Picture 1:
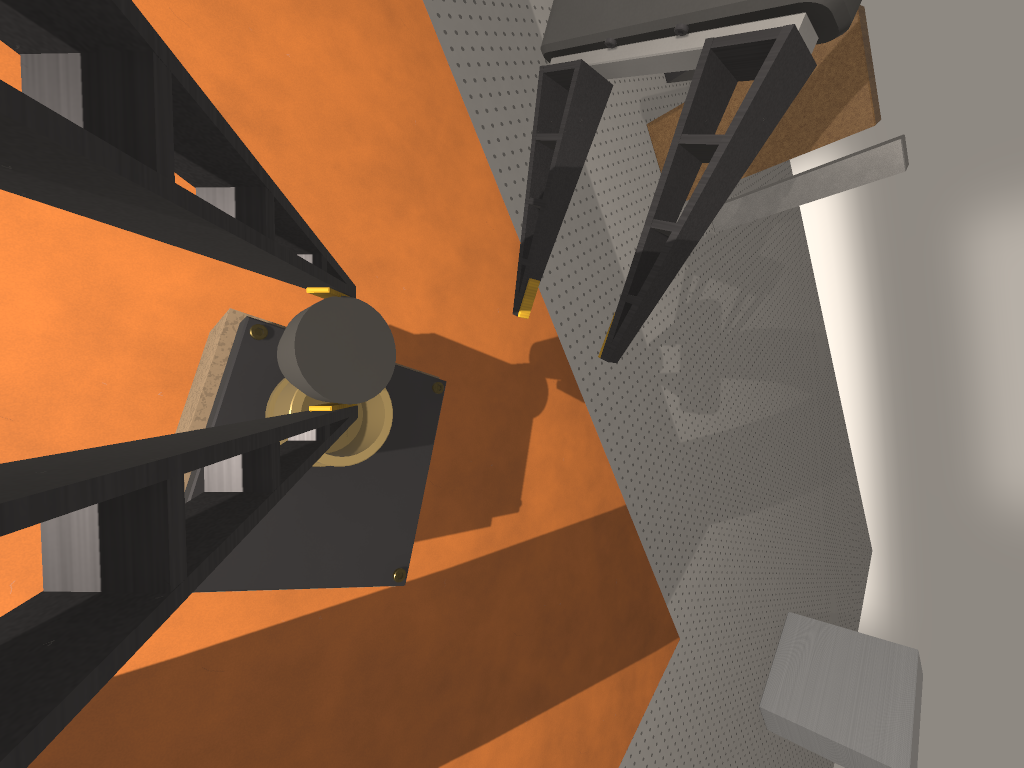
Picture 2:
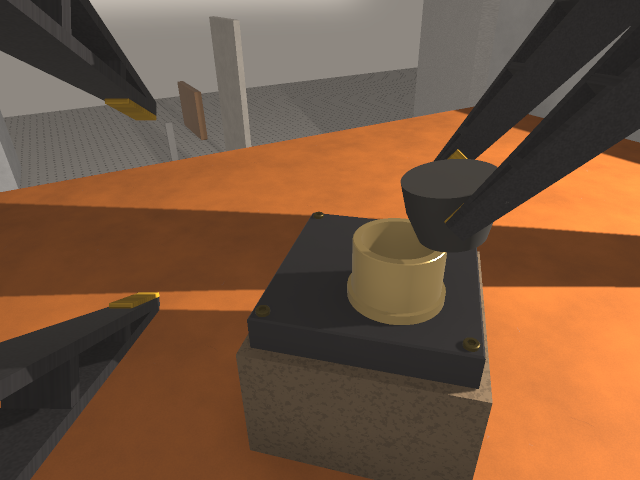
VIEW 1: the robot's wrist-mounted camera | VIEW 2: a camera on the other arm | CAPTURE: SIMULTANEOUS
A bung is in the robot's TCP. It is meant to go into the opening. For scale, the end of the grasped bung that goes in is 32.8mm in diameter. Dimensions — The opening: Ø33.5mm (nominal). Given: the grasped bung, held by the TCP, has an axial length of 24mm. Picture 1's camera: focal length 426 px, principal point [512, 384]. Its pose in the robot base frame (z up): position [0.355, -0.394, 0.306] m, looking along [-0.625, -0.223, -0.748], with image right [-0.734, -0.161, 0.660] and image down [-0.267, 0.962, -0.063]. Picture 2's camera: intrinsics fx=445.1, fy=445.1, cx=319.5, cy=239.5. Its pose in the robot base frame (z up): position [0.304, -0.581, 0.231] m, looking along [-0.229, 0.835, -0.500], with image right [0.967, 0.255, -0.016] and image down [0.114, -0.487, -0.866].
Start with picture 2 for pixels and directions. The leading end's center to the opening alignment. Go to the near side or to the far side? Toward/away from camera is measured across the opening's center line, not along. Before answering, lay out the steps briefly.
Picture 2: leading end at [451, 234], opening at [399, 239]
Picture 1: leading end at [314, 357], opening at [345, 414]
Let g be the gap along the axis, d the offset away from picture 2's camera, and s the offset to the right in picture 2
s ≈ 20.4 mm
In picture 2 it looks 3.3 mm out along the axis: 0.87 g + 0.49 d - 0.03 s = 3.3
In picture 1 it looks -20.8 mm across the axis (down is positive): 0.97 d - 0.24 s = -20.8
Solving: g = 13.7 mm, d = -16.4 mm
So: Far side
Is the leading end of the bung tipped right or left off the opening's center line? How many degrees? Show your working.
Leading end at [451, 234]
20 mm back along its center line: [450, 186]
If it were straight, that would be at [459, 186]
The difference has a component of 8.9 px left
At about 2.89 px/mm, that's 8.9 / 2.89 = 3.1 mm
Its back end leans asin(3.1 / 20) = 9° that way, so its leading end points right
So: Right, 9°
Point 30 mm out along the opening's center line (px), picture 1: [377, 413]
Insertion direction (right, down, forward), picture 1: [-0.66, 0.06, 0.75]
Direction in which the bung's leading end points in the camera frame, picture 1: [-0.77, 0.05, 0.64]
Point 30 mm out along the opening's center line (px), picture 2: [405, 174]
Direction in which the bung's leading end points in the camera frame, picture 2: [0.17, 0.86, 0.48]
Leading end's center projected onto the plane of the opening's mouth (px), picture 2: [447, 264]
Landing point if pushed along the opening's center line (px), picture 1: [303, 360]
